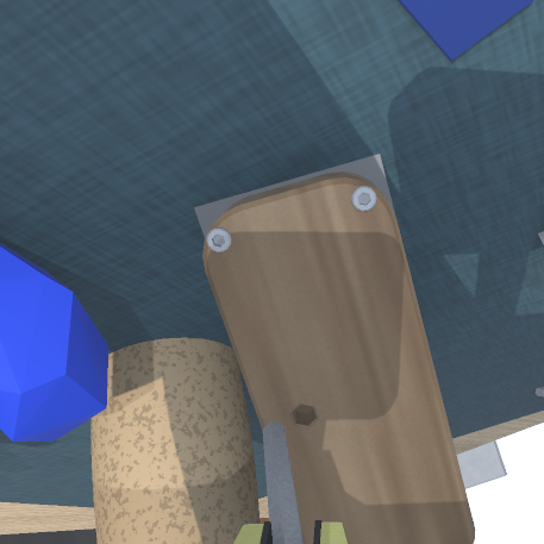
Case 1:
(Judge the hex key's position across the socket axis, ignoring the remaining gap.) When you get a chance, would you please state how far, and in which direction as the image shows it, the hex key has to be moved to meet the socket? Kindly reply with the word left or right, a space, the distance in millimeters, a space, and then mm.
right 6 mm
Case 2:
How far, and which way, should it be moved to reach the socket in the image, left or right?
6 mm right
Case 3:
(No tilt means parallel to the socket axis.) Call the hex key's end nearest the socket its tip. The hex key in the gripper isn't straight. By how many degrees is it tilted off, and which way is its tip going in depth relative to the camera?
7.3°, tip away from the camera
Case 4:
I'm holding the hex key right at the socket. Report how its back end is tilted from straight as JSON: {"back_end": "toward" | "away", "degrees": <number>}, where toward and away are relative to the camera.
{"back_end": "toward", "degrees": 7.3}
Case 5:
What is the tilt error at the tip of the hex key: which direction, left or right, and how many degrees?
Left, 6.6°
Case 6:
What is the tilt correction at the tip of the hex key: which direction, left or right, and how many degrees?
Right, 6.6°
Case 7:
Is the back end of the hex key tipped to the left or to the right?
right
